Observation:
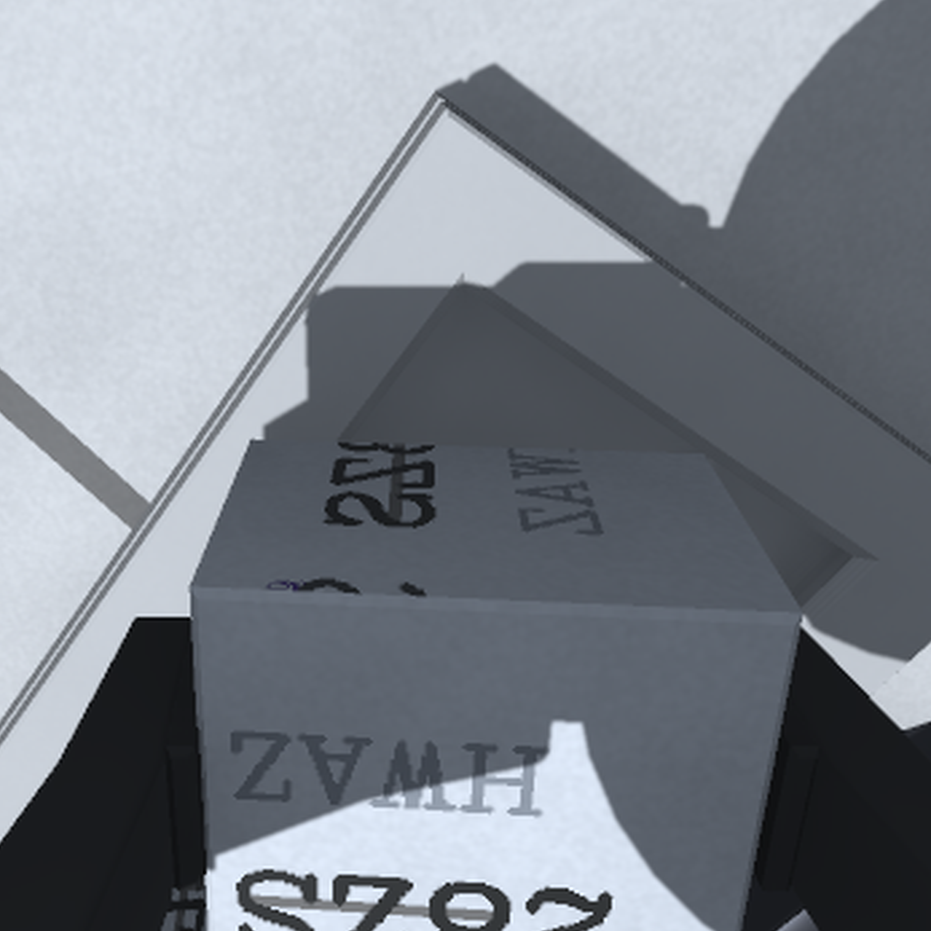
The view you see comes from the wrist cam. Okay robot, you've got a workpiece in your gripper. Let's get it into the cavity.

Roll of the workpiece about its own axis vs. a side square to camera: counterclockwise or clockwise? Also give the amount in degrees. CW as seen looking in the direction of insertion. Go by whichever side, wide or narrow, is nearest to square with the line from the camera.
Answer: clockwise, 5 degrees
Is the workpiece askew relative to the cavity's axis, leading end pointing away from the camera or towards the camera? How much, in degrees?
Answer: away, 4 degrees
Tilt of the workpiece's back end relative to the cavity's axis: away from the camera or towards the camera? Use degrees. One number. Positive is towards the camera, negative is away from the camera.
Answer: 4
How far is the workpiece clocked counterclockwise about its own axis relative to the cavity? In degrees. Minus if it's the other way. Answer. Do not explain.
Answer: 34
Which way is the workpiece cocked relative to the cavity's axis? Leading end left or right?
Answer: right
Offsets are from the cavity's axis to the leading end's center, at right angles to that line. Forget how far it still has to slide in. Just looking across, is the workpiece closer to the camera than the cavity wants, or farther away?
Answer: closer
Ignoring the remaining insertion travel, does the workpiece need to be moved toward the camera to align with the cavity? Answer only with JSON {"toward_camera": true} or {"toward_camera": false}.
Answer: {"toward_camera": false}
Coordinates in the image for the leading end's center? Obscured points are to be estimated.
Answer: [462, 636]
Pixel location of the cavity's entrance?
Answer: [511, 617]
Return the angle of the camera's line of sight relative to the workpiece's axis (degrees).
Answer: 32 degrees
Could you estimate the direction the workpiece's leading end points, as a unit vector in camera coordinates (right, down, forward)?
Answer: [0.08, -0.38, 0.92]
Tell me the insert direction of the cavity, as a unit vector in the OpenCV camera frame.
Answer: [0.01, -0.43, 0.90]
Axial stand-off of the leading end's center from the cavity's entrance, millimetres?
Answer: 3.8 mm
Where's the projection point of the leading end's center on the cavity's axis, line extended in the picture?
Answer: [518, 641]
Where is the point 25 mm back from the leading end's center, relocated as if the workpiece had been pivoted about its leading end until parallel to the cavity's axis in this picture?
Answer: [500, 847]
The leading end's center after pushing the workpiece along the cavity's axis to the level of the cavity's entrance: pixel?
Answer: [458, 612]
